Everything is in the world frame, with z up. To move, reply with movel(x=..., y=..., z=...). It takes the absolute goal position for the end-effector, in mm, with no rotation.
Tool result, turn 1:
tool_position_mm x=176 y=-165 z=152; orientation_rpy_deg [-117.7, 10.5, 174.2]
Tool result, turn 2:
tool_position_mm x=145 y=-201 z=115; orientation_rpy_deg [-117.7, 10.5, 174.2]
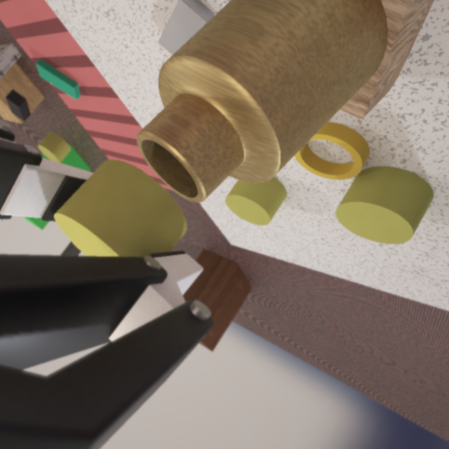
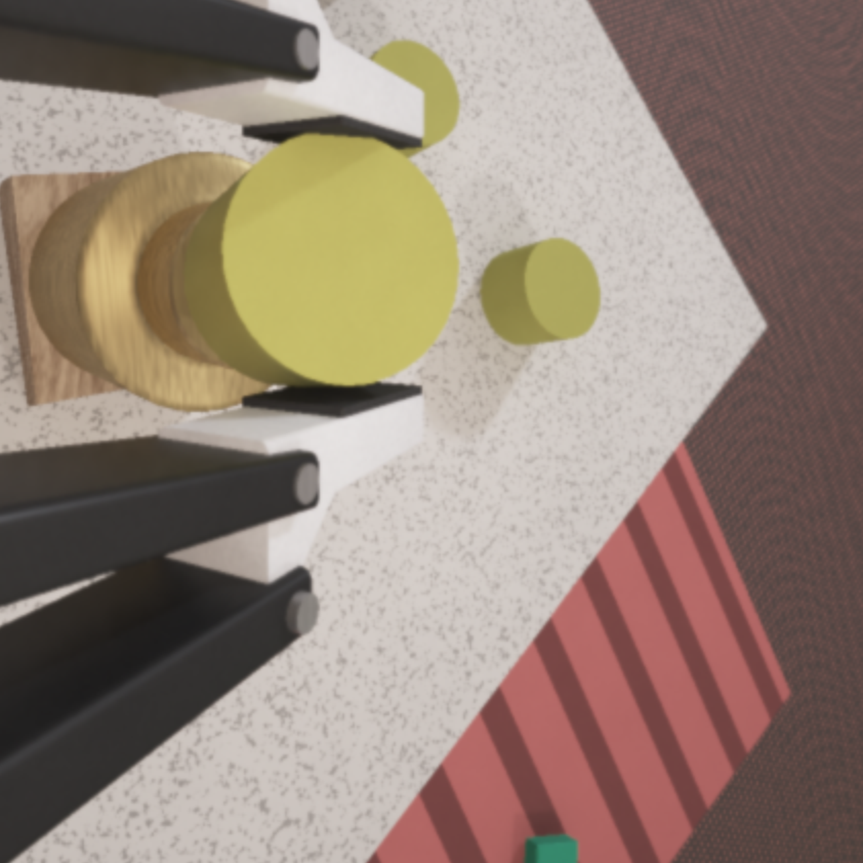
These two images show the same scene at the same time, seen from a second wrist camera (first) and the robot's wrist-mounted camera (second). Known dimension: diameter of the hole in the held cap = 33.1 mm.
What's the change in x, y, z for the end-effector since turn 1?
x=-31 y=-36 z=-37

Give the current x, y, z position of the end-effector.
x=145 y=-201 z=115

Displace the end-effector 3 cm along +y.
movel(x=145, y=-171, z=115)
